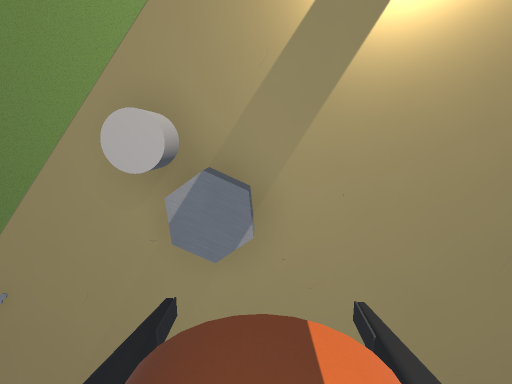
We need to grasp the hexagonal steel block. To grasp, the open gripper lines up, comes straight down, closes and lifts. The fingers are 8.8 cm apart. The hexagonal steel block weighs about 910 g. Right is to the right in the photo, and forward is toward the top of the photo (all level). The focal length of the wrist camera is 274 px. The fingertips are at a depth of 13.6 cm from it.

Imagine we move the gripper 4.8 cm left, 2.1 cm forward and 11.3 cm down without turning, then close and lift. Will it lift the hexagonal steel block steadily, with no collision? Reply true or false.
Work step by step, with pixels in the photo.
Open fingertips: (163, 209) and (260, 210)
Their height above the table: 1.4 cm
Way in: clear.
The fingers overlap it by 1.2 cm from their tips.
Width at the pads: 7.2 cm
Once gripped, the pads press on it about 5° from head-on.
Weight: about 910 g
Center of mass: (212, 214), 0.4 cm horizontally from the middle of where it's gripped
The pads can hold that.
Answer: true

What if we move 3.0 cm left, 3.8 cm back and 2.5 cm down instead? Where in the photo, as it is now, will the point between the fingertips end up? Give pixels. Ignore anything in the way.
(215, 337)

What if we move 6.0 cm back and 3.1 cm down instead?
(263, 363)

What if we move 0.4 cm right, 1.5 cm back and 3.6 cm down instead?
(271, 294)
